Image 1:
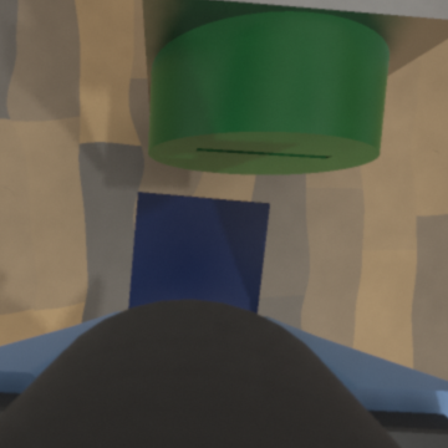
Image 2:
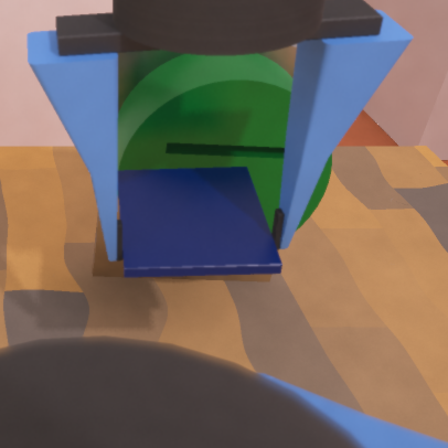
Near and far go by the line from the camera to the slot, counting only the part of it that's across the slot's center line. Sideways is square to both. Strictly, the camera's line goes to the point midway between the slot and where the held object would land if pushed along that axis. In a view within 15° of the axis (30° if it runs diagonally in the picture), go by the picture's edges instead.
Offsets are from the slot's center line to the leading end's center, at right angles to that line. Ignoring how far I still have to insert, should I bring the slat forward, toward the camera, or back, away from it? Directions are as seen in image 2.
I should bring it back.
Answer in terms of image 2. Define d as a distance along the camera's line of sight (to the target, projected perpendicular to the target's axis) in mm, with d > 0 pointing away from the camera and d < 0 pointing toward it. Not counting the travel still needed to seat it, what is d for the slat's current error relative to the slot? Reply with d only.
-10
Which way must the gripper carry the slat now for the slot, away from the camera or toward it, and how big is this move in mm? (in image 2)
Away from the camera, 10 mm.
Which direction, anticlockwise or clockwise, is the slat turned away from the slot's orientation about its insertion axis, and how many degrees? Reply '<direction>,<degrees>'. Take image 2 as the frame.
anticlockwise,6
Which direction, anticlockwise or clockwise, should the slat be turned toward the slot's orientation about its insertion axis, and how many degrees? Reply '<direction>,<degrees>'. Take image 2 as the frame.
clockwise,6
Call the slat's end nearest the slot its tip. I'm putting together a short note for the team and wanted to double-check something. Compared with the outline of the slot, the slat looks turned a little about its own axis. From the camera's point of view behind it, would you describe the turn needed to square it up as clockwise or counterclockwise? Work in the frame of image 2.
Clockwise
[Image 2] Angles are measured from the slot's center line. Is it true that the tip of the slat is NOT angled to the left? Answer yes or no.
yes
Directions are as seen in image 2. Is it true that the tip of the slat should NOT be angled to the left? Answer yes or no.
no
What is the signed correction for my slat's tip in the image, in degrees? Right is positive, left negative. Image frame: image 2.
-2°
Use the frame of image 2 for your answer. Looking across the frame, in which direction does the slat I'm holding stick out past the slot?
To the left.
